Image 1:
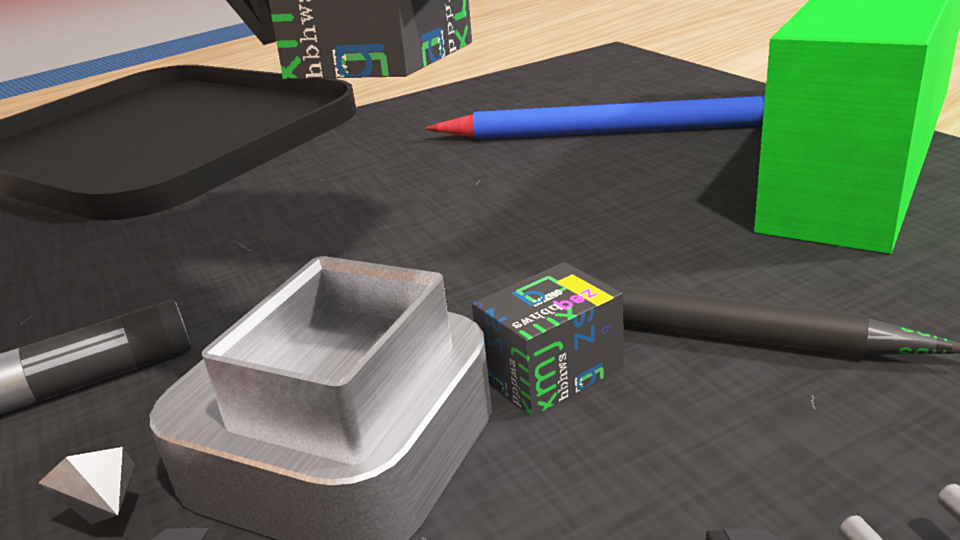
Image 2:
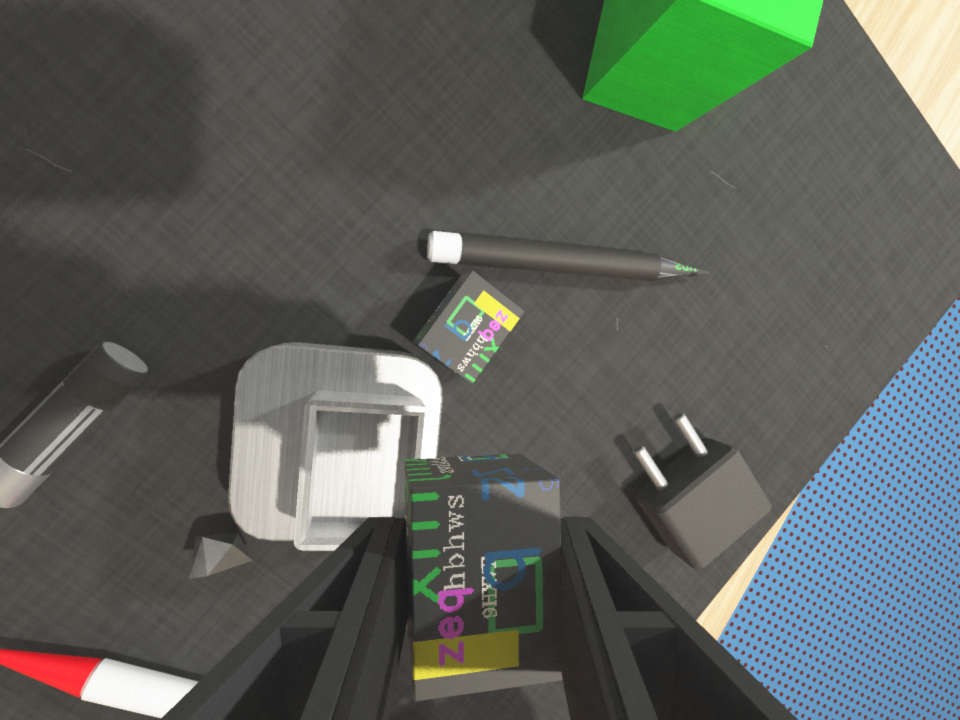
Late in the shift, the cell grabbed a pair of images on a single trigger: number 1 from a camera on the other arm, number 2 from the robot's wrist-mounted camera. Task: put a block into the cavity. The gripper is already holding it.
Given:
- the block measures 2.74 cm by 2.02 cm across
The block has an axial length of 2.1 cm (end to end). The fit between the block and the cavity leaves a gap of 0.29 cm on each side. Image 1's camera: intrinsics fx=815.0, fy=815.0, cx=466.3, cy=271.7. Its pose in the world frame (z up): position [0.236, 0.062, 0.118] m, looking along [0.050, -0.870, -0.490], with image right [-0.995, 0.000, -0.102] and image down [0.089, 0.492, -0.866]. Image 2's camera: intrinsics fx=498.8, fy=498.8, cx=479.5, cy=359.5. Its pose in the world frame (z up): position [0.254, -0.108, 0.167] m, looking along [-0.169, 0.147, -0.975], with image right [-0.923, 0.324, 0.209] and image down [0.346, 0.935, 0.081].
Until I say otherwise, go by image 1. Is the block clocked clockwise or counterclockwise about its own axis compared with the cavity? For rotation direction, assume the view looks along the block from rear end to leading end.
Counterclockwise

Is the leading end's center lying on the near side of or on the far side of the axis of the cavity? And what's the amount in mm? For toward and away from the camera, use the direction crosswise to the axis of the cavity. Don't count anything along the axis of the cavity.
Near side, 6.1 mm

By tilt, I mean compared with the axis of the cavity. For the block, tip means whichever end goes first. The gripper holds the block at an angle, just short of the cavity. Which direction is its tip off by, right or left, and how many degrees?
Left, 2 degrees

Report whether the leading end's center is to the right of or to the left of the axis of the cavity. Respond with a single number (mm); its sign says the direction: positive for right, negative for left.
17.4

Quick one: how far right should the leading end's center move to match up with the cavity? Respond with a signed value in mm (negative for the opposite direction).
-17.4

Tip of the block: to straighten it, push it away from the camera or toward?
Away

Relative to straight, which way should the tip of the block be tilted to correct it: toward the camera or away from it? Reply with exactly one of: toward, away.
away

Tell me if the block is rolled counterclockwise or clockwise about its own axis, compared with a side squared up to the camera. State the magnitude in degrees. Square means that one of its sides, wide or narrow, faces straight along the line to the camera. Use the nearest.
Clockwise, 27°

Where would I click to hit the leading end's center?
x=383, y=60

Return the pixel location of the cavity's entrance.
x=328, y=312

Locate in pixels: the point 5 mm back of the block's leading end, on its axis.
x=379, y=27

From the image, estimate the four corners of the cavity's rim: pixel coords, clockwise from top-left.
x=218, y=349, x=320, y=262, x=428, y=279, x=337, y=375

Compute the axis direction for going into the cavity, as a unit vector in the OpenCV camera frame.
[0.10, 0.87, 0.49]

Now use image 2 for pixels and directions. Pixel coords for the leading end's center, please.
x=464, y=535

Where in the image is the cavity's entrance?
x=363, y=477

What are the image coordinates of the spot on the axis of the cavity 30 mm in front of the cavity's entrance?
x=360, y=524

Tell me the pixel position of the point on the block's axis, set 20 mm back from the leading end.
x=488, y=585

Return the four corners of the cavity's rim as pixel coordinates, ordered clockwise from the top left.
x=315, y=411, x=419, y=417, x=408, y=540, x=305, y=539

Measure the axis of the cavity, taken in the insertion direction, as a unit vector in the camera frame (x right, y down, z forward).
[-0.21, -0.08, 0.97]

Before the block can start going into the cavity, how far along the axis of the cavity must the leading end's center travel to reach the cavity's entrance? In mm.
47.4 mm

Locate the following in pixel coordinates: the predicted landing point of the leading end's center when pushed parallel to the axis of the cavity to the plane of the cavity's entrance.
x=432, y=459

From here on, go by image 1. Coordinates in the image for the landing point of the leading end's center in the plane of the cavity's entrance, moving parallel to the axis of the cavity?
x=422, y=311

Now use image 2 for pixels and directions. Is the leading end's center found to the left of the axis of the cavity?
No

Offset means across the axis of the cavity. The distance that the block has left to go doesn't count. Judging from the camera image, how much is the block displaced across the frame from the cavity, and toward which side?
18.4 mm toward the right
